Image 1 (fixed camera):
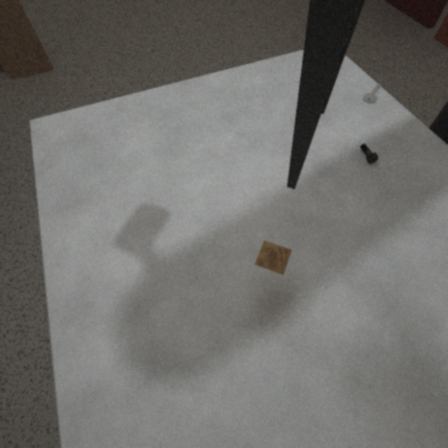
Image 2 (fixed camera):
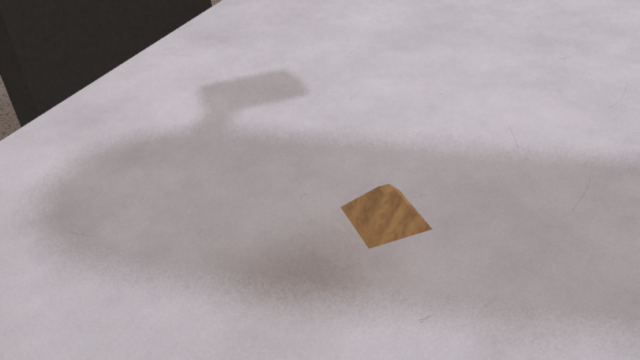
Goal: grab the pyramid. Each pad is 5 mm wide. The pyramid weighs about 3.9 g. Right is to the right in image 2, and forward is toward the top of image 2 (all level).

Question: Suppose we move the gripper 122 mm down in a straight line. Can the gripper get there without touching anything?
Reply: Yes
